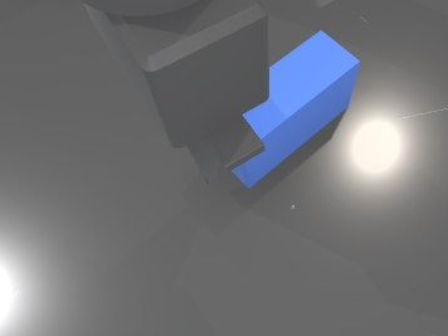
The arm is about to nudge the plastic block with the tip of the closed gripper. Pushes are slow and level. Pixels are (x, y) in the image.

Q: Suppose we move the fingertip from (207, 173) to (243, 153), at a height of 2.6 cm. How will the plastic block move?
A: It slides along with almost no turn.
